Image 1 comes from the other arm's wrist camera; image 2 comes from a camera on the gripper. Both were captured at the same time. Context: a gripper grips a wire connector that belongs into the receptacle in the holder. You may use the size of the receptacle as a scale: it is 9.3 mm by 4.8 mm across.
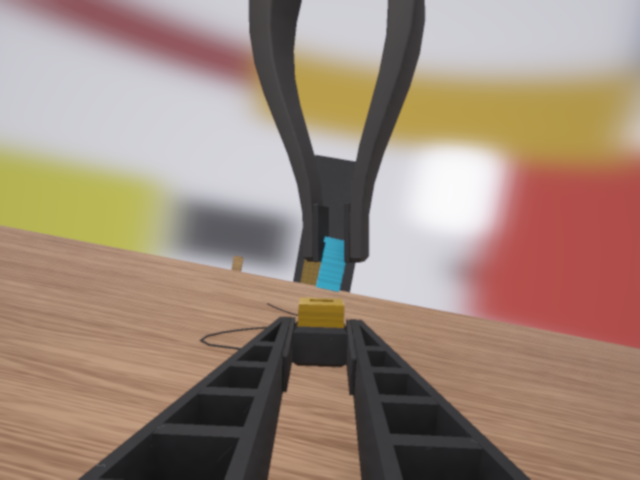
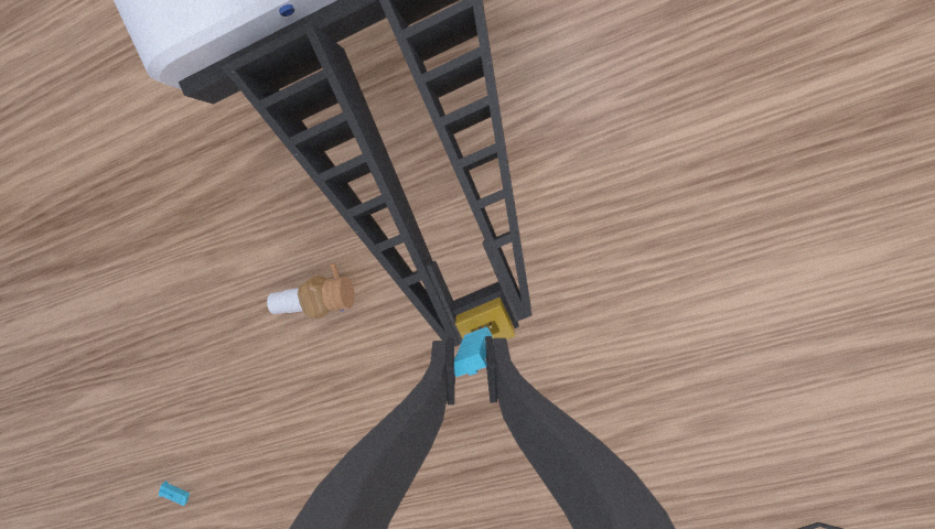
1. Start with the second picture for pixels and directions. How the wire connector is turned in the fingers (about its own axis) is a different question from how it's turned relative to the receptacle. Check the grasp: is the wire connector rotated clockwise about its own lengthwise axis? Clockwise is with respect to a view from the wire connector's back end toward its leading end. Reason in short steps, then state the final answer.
Across its leading end, its midline runs from (467, 340) to (490, 331)
Square in the fingers, that would run from (465, 335) to (491, 336)
So it's rolled about 24° anticlockwise
Answer: No
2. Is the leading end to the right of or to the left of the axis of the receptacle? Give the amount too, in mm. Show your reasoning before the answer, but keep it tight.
Leading end at (478, 336), receptacle at (485, 330)
Gap along the axis ≈ 4.7 mm
Pushed straight in, it lands at (478, 330)
Its miss has a component of 6.7 px to the left
Scale that way ≈ 2.88 px/mm
Offset = 6.7 / 2.88 = 2.3 mm
Answer: Left, 2.3 mm
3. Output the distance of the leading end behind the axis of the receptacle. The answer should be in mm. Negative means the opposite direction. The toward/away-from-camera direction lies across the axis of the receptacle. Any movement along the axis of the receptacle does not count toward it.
-0.1
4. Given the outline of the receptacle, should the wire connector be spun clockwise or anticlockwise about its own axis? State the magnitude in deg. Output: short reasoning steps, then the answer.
Across its leading end, its midline runs from (467, 340) to (490, 331)
Matched to the receptacle, that would run from (466, 340) to (490, 332)
So it's rolled about 1° anticlockwise
Answer: Clockwise, 1 degree
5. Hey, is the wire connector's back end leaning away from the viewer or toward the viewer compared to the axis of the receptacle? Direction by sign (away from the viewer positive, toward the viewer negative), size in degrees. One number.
+4
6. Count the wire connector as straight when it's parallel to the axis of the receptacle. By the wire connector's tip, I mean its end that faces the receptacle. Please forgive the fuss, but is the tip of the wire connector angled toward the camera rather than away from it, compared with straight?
Yes
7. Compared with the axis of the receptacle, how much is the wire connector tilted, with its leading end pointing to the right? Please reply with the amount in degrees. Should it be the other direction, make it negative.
+10
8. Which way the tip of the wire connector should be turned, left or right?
It should be turned to the left.
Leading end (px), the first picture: (327, 289)
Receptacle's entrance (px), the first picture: (321, 300)
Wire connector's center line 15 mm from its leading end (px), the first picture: (335, 251)
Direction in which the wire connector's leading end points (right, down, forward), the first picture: [-0.22, 0.98, 0.05]
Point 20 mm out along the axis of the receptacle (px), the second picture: (485, 356)
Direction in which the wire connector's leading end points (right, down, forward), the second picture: [0.19, -0.34, 0.92]
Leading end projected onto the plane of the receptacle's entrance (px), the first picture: (326, 301)
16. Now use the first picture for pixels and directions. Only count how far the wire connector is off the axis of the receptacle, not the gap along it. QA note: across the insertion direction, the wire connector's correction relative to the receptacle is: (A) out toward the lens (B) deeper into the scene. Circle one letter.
B
